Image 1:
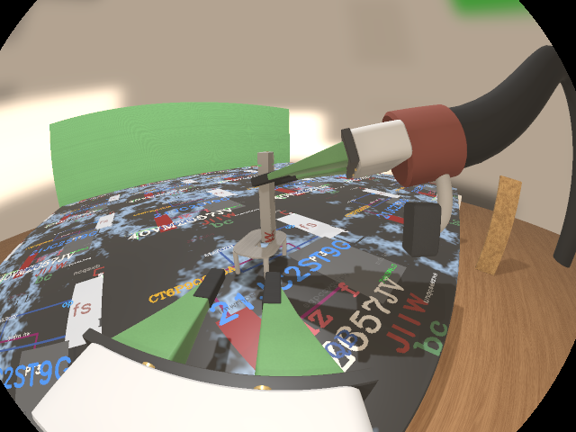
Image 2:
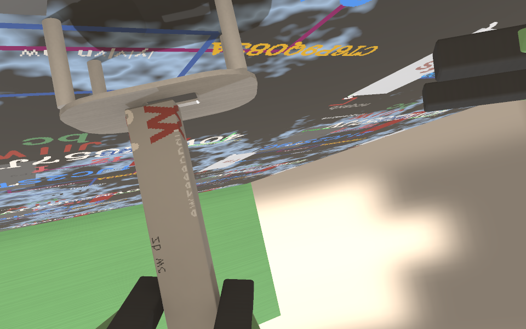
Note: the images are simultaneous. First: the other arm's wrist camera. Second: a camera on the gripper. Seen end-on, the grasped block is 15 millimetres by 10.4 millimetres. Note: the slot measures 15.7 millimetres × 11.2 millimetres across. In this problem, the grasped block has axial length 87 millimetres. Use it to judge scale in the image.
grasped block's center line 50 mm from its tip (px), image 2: (185, 267)
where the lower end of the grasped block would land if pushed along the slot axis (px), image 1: (269, 240)
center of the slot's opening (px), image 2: (173, 102)
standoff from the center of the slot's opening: 1 mm
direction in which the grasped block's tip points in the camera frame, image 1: [0.02, 0.94, 0.34]
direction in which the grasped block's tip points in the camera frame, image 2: [-0.22, -0.97, 0.09]
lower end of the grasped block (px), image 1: (269, 239)
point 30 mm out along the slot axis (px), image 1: (261, 214)
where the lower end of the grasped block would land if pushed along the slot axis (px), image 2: (152, 103)
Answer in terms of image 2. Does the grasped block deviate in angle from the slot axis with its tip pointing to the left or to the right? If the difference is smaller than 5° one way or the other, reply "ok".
ok
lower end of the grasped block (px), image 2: (152, 107)
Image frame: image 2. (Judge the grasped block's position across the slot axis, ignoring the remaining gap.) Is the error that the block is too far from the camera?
No
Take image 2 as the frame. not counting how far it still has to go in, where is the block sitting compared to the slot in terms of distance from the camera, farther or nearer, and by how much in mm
nearer, 3 mm
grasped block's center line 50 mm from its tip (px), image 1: (267, 191)
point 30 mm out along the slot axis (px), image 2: (192, 194)
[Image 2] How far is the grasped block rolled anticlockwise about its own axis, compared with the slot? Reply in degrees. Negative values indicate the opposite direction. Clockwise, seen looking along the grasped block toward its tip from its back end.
2
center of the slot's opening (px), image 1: (263, 242)
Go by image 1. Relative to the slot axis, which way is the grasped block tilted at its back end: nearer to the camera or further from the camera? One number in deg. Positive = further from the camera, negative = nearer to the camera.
0
